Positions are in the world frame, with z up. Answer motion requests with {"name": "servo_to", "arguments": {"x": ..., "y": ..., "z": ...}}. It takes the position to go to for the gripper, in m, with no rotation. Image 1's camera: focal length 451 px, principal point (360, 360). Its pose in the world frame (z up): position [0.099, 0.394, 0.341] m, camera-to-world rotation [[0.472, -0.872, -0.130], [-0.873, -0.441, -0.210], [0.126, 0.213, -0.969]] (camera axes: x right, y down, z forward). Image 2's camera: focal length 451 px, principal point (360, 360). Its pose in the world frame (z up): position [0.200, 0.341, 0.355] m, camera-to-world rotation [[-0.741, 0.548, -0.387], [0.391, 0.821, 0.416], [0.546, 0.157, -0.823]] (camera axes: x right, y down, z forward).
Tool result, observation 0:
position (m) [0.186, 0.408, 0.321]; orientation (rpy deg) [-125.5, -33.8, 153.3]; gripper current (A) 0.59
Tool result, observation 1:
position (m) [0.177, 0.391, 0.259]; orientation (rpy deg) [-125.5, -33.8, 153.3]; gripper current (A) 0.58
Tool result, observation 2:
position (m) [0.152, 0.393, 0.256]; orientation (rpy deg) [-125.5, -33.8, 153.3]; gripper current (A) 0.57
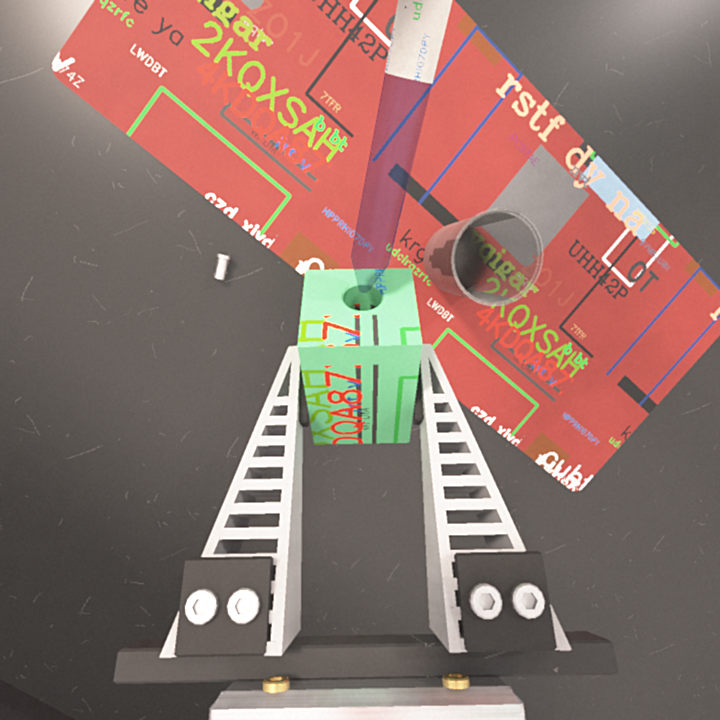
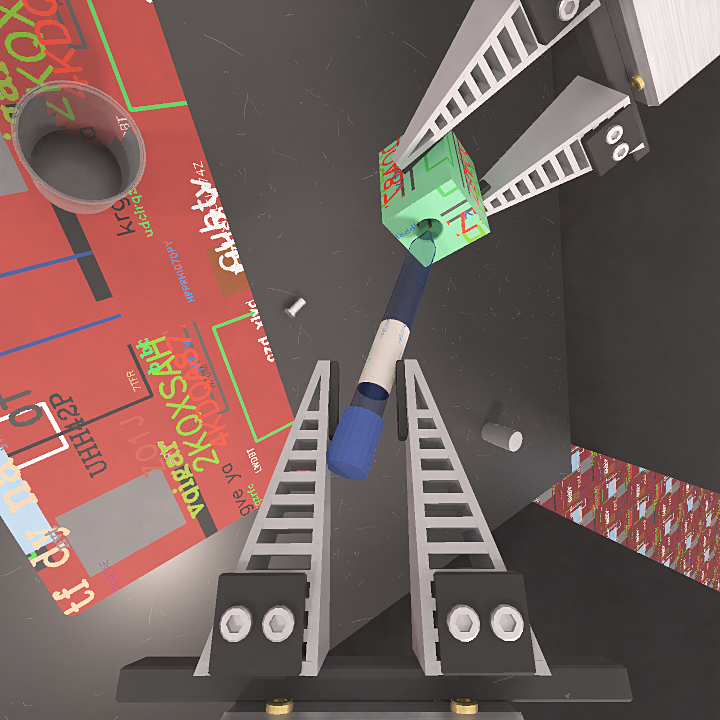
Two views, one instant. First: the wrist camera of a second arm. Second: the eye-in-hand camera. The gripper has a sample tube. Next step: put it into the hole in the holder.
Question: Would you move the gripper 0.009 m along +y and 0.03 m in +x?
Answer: {"name": "servo_to", "arguments": {"x": 0.182, "y": 0.402, "z": 0.256}}
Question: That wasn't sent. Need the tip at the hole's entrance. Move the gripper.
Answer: {"name": "servo_to", "arguments": {"x": 0.151, "y": 0.392, "z": 0.255}}
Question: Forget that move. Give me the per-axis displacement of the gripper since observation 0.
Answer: [-0.034, -0.015, -0.065]
